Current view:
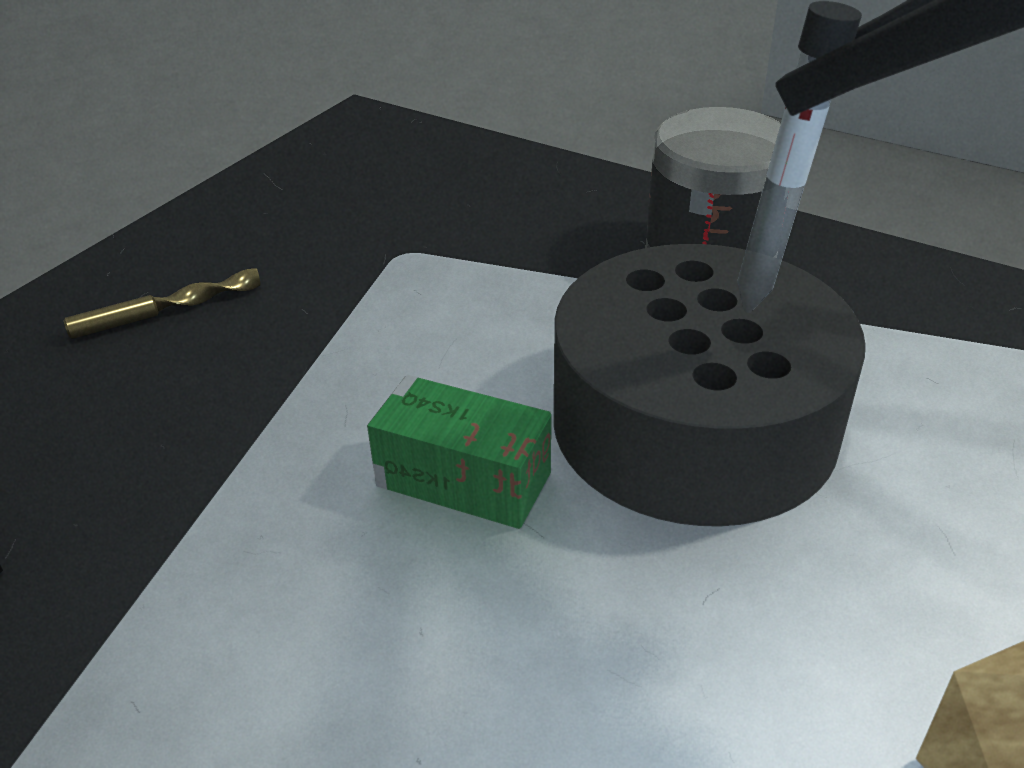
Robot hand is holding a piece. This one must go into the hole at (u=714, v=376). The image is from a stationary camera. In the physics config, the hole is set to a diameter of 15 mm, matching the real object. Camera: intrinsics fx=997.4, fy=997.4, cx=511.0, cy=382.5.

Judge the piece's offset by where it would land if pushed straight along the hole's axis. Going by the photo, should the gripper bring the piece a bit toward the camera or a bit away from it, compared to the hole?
A bit toward the camera, 18 mm.
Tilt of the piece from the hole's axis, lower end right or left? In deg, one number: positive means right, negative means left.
-5.7
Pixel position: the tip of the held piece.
[747, 309]
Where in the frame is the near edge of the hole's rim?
[712, 390]
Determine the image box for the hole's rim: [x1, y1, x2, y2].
[692, 362, 736, 390]
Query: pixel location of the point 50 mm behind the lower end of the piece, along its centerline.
[785, 180]
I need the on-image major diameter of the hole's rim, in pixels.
44 px
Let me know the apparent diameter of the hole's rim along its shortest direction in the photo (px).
27 px
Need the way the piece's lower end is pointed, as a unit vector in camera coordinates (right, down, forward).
[-0.08, 0.76, 0.65]
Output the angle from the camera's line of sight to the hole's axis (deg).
51.3 degrees
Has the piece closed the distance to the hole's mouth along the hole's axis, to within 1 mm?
no
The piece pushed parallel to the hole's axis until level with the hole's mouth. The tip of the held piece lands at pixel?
[741, 347]
